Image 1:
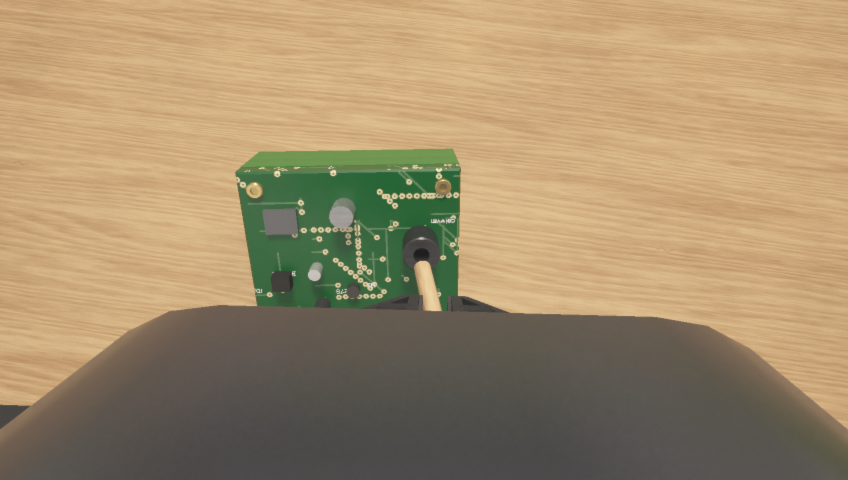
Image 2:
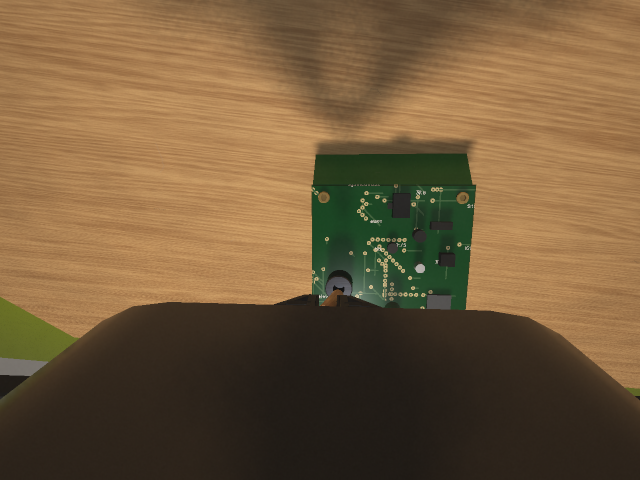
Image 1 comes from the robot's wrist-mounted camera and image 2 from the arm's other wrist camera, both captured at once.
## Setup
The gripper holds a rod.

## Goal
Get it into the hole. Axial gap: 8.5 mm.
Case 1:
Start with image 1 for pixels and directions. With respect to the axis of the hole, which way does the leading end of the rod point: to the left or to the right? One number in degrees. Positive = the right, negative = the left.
-5

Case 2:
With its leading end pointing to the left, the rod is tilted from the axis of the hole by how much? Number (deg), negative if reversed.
5

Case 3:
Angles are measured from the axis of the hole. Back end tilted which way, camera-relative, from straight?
Away from the camera.
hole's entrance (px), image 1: (421, 255)
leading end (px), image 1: (422, 267)
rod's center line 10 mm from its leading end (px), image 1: (427, 288)
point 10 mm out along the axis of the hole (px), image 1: (422, 270)
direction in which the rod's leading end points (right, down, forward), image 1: [-0.13, -0.50, 0.85]
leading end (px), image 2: (337, 295)
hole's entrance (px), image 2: (338, 289)
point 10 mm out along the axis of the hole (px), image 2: (337, 296)
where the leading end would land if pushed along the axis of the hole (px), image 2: (338, 289)
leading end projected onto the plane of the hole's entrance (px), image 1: (421, 255)
